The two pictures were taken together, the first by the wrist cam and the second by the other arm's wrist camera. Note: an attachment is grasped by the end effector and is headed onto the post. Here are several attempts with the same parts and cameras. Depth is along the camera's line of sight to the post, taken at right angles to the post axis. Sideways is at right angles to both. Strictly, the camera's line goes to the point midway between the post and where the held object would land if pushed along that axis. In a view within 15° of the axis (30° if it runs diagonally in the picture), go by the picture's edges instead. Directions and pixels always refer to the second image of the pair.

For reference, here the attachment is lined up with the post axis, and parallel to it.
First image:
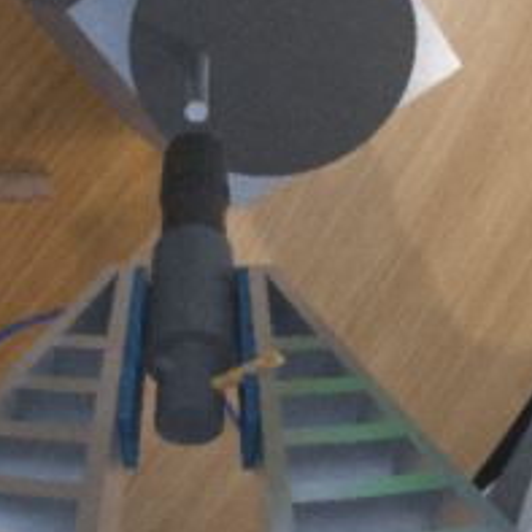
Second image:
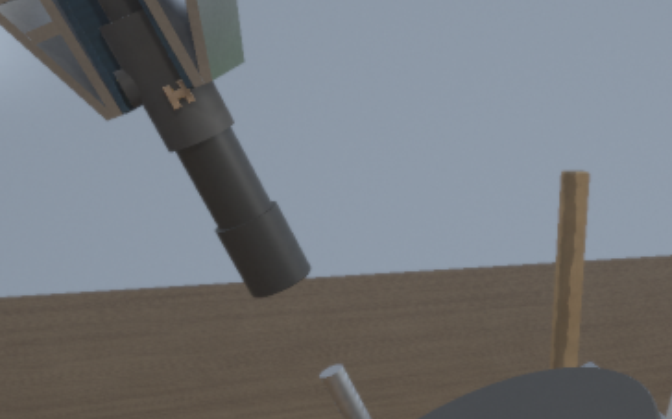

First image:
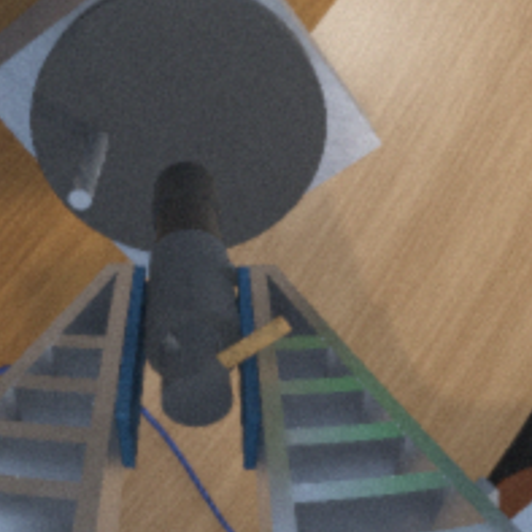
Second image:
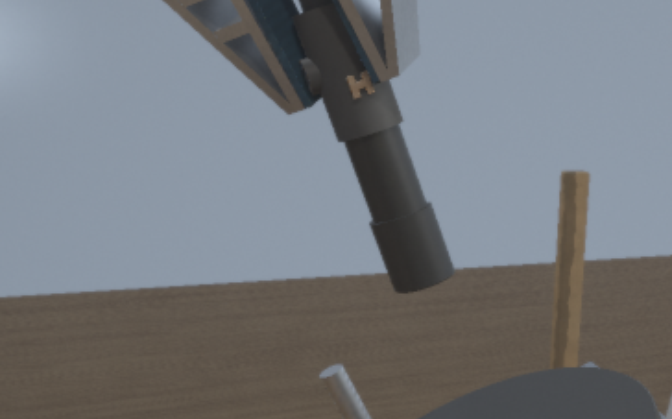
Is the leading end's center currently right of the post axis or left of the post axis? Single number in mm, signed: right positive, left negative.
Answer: 24
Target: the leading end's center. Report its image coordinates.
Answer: (425, 281)
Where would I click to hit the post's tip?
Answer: (330, 370)

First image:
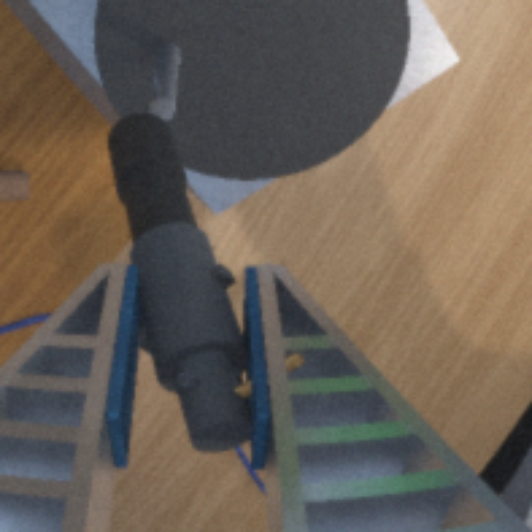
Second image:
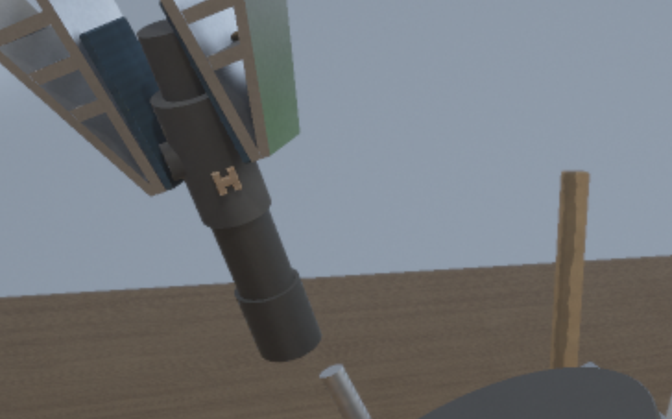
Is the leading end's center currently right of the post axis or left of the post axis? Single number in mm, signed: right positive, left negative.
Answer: -4
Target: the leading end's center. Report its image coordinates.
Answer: (291, 344)
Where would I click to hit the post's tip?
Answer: (330, 370)

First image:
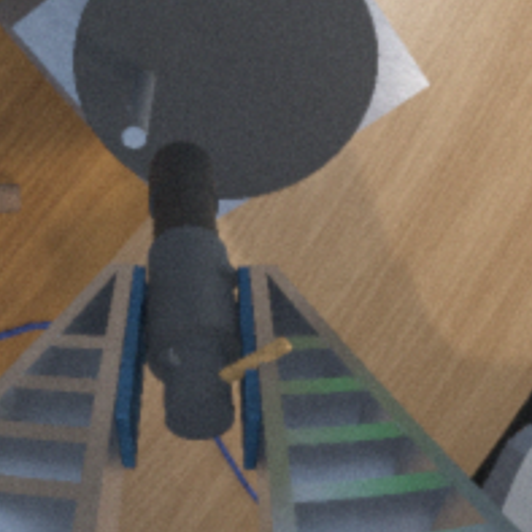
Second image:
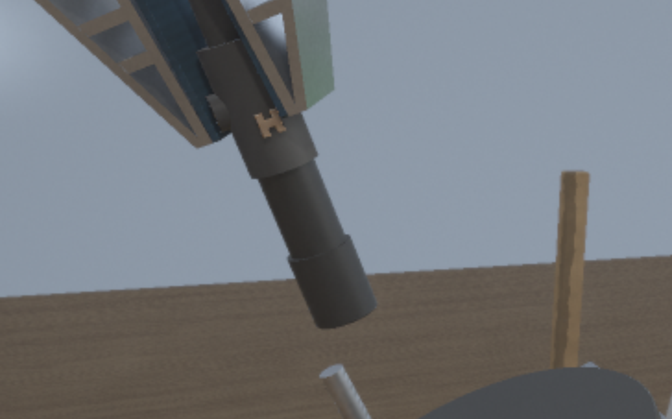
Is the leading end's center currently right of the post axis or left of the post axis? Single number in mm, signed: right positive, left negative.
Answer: 8
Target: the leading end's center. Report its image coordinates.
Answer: (347, 315)
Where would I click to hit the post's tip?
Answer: (330, 370)

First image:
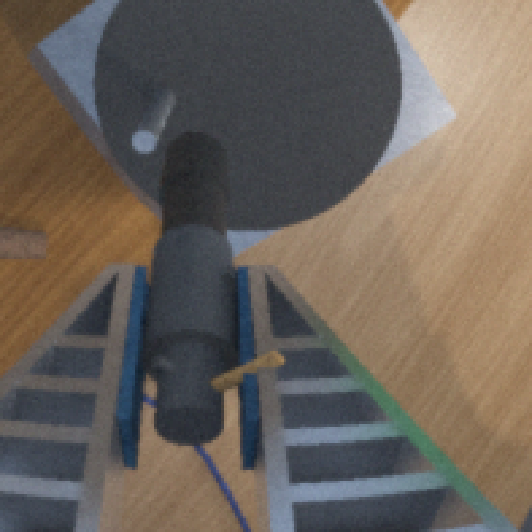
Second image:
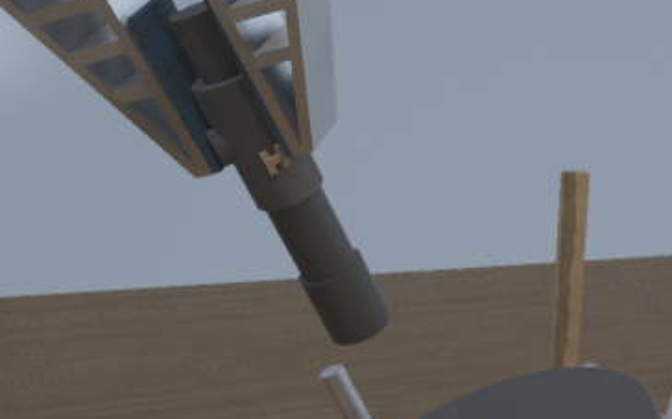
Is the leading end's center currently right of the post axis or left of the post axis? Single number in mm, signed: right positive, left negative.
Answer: 9
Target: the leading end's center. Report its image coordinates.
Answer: (361, 326)
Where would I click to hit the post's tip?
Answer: (330, 370)

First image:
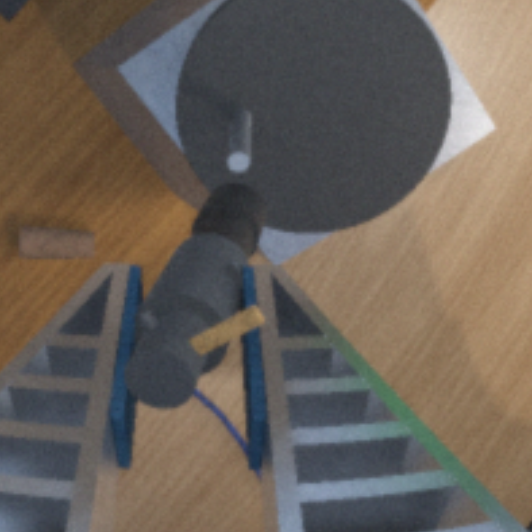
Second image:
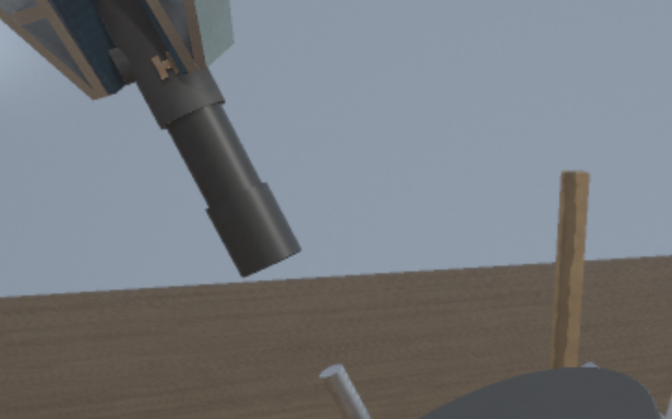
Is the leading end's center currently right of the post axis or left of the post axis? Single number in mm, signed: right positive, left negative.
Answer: 0
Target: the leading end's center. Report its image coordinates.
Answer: (272, 264)
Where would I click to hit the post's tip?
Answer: (330, 370)
